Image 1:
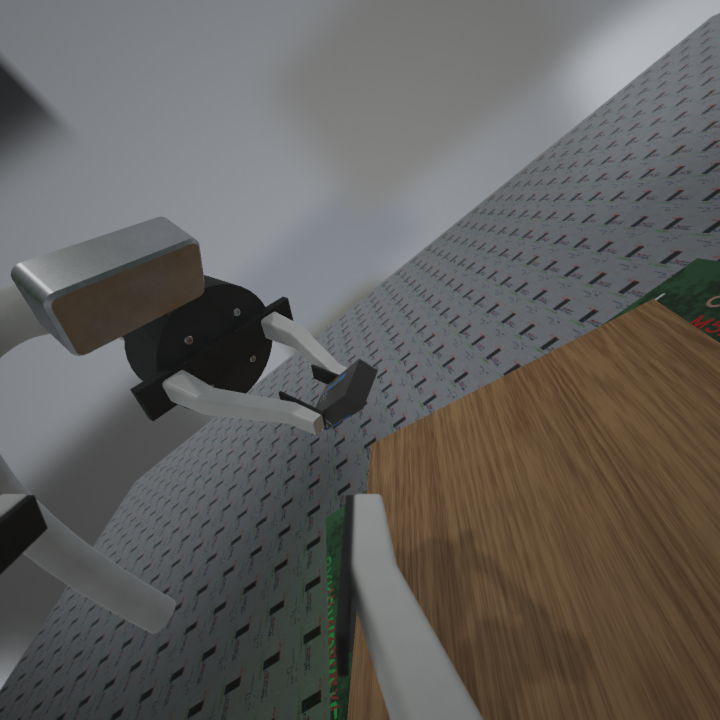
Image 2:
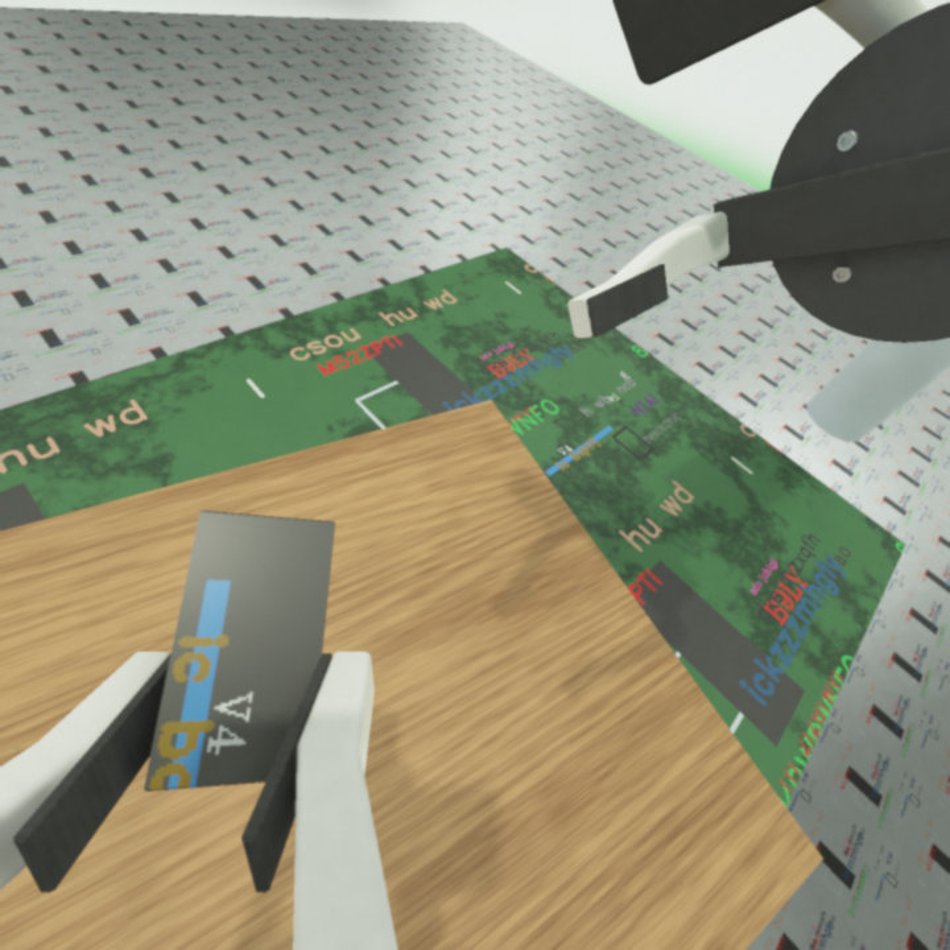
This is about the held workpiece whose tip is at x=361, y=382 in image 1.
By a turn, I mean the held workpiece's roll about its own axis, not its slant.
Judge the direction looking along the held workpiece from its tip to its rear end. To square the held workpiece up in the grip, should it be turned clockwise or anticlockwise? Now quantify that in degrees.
20° clockwise

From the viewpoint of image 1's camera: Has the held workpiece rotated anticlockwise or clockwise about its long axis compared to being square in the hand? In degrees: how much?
20° anticlockwise

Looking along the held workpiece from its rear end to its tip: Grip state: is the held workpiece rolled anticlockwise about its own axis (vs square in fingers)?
No

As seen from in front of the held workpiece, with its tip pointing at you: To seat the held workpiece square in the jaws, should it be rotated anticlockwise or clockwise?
Clockwise
